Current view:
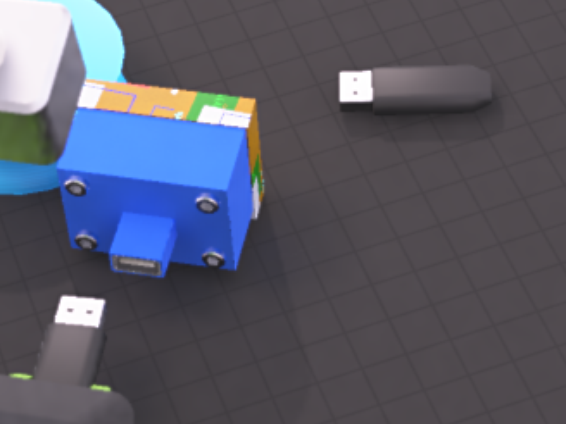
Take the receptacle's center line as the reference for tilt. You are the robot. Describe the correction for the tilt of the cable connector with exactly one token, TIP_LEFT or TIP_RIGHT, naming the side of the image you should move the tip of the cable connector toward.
TIP_RIGHT
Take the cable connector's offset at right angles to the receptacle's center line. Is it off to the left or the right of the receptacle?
left
